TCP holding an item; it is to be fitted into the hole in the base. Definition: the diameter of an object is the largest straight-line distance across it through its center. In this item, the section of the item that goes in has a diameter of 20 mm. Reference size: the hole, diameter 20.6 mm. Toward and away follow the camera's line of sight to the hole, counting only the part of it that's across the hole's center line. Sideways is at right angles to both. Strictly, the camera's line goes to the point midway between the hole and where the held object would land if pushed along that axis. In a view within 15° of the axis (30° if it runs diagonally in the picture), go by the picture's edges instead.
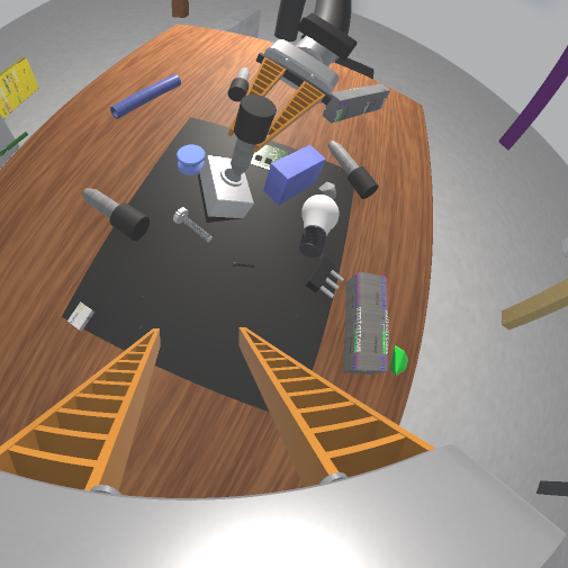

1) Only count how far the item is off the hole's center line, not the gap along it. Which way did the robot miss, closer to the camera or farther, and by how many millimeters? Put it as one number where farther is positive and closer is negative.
-4.5 mm

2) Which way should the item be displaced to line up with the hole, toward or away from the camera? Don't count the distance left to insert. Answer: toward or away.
away

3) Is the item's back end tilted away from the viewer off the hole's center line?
No

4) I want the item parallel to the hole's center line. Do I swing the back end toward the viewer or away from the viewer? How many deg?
12 degrees away

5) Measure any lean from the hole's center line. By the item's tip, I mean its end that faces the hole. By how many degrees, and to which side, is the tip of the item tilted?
8° to the right

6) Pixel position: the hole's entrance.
(232, 175)

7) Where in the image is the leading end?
(237, 170)

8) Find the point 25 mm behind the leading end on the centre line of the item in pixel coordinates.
(242, 156)

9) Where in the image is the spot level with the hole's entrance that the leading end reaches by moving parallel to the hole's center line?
(233, 178)

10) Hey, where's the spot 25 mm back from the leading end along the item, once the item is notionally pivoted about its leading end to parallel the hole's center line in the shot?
(247, 155)
